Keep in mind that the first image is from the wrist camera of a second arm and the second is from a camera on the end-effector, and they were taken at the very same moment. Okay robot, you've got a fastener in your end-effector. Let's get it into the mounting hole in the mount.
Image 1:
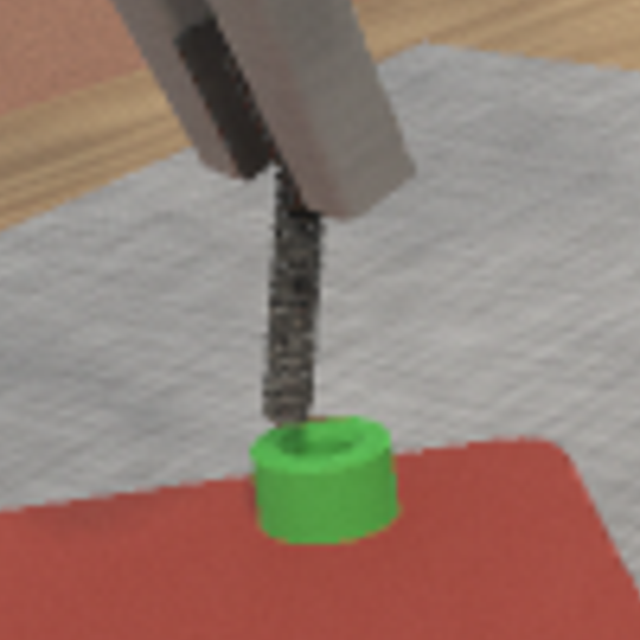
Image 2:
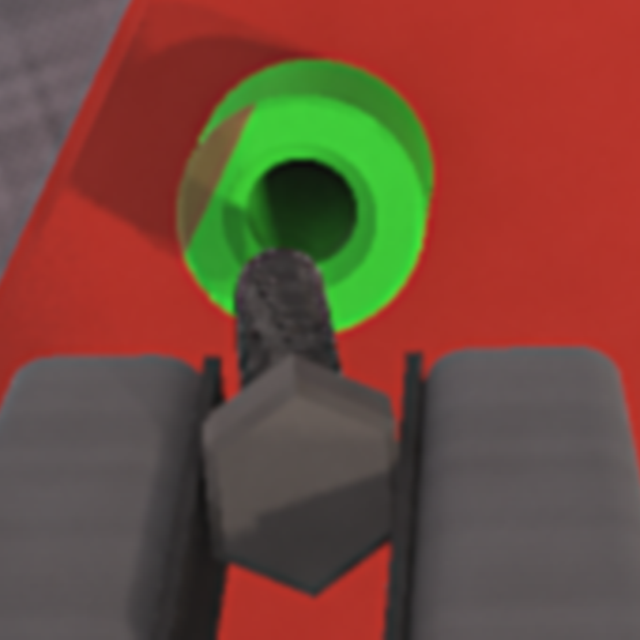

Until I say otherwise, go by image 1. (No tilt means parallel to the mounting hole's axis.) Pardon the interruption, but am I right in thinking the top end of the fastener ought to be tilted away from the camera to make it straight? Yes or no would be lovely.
Yes
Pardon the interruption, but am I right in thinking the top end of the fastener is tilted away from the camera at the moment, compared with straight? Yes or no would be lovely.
No
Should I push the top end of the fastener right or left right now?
Left
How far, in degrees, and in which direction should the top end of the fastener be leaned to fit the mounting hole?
10° to the left
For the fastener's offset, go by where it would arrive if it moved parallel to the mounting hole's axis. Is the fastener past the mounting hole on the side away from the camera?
No
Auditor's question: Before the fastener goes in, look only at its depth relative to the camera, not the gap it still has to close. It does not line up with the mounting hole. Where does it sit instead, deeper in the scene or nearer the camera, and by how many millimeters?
Nearer the camera, 0.8 mm
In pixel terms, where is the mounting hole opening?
[320, 440]
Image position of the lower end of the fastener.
[286, 416]
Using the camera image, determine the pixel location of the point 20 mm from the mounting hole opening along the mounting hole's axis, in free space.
[296, 248]
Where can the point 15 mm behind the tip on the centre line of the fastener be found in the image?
[295, 274]
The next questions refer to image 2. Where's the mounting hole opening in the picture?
[299, 218]
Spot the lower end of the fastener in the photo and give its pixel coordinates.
[279, 290]
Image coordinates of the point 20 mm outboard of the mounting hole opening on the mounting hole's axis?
[253, 351]
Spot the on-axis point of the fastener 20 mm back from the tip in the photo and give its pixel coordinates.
[292, 389]
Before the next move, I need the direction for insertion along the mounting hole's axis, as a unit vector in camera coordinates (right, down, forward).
[-0.01, -0.12, 0.99]
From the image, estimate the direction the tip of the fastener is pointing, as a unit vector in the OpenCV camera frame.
[-0.15, 0.00, 0.99]
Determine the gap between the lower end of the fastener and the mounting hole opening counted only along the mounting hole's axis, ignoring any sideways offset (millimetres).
3.3
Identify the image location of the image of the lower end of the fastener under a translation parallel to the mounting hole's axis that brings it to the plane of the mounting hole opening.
[286, 270]
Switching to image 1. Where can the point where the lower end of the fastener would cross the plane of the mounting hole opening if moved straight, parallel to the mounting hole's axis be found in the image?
[290, 447]
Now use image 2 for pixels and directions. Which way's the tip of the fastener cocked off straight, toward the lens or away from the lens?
Away
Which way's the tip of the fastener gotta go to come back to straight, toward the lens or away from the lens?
Toward
